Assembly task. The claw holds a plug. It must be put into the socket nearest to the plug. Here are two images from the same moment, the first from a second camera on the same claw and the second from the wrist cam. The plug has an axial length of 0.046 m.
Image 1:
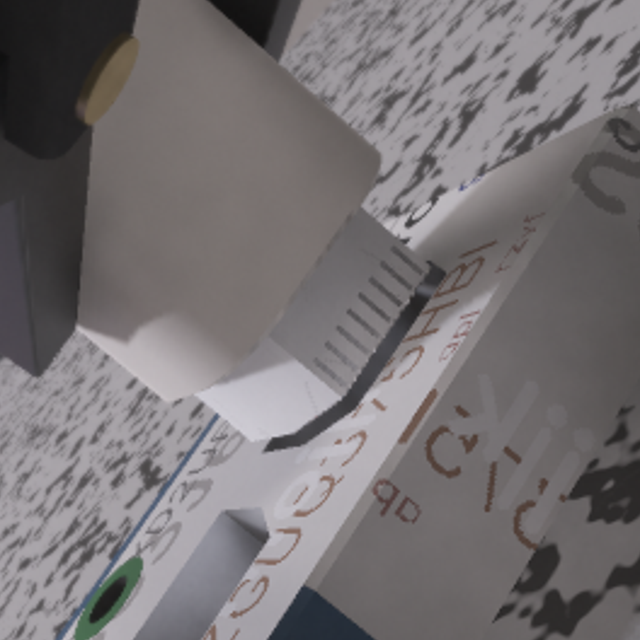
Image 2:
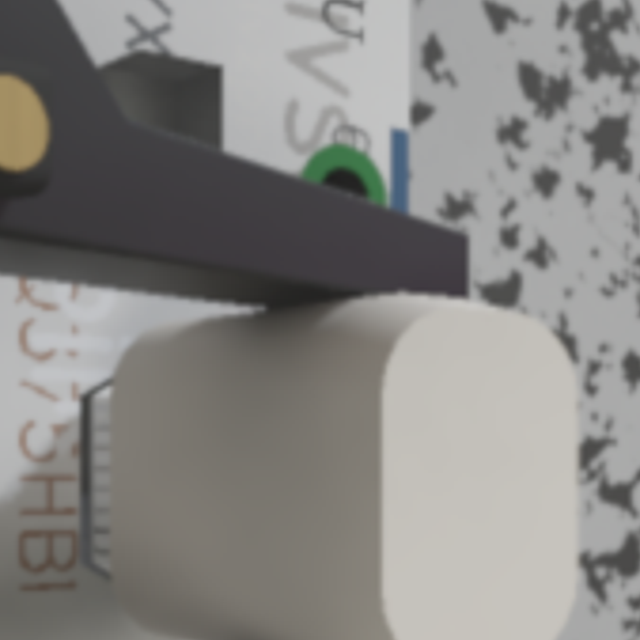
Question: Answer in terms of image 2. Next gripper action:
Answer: It's lined up and straight, so slide it straight in.
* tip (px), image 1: (348, 346)
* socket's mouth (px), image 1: (359, 353)
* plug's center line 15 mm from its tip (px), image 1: (221, 238)
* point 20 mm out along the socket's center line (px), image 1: (189, 208)
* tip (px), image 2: (161, 478)
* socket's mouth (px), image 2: (153, 478)
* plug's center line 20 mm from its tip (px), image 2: (281, 482)
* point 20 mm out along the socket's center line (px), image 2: (271, 483)
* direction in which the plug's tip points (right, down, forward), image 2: [-0.71, -0.01, 0.71]
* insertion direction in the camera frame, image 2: [-0.71, -0.01, 0.71]
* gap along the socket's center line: 1.1 mm
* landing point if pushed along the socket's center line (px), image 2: (156, 477)
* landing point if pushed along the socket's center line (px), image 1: (358, 354)
